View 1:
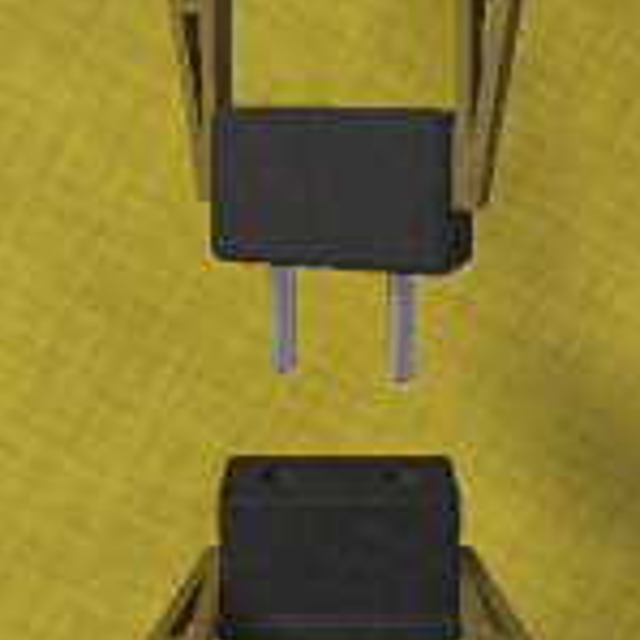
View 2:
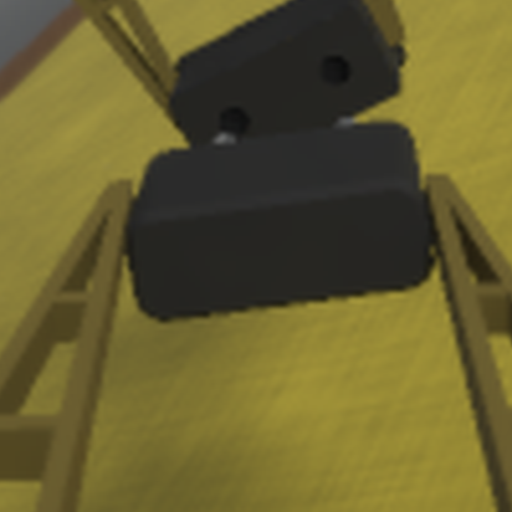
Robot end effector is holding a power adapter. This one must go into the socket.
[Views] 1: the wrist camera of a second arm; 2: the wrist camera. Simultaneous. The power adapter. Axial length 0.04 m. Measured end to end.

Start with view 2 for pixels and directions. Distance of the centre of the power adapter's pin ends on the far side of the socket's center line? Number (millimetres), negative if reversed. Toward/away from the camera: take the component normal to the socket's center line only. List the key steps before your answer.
View 2: tip at (286, 138), socket at (284, 96)
View 1: tip at (339, 374), socket at (339, 476)
Let g be the gap along the axis, d the offset away from view 2's camera, and s the offset to the right in view 2
s ≈ 1.3 mm
In view 2 it looks 6.2 mm out along the axis: 0.29 g + 0.96 d - 0.01 s = 6.2
In view 1 it looks 15.4 mm out along the axis: 0.92 g + 0.32 d + 0.23 s = 15.4
Solving: g = 15.8 mm, d = 1.7 mm
Final answer: 1.7

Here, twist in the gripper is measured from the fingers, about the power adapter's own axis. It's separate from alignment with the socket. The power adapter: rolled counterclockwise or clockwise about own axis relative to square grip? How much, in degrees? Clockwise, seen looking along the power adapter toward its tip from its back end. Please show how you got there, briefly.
Across its tip, its midline runs from (212, 148) to (360, 127)
Square in the fingers, that would run from (211, 138) to (361, 137)
So it's rolled about 8° counterclockwise
Final answer: 8° counterclockwise

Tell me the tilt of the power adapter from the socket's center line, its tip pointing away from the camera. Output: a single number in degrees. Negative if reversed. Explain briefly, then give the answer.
Tip at (286, 138)
30 mm back along its center line: (280, 219)
If it were straight, that would be at (277, 210)
The difference has a component of 9.0 px away from the camera
At about 7.29 px/mm, that's 9.0 / 7.29 = 1.2 mm
Its back end leans asin(1.2 / 30) = 2° that way, so its tip points towards the camera
Final answer: -2

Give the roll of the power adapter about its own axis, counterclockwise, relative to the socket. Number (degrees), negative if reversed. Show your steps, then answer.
Across its tip, its midline runs from (212, 148) to (360, 127)
Matched to the socket, that would run from (220, 171) to (352, 104)
So it's rolled about 20° clockwise
Final answer: -20

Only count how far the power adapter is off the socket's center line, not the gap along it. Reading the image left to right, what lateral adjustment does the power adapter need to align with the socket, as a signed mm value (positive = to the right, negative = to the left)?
-1.3 mm
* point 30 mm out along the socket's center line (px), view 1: (339, 287)
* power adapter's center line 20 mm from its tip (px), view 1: (340, 244)
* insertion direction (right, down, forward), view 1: [0.00, 0.97, 0.23]
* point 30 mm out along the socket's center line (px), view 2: (275, 156)
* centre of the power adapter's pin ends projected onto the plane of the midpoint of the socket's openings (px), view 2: (290, 107)
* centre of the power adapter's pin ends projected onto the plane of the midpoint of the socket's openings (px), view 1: (339, 470)
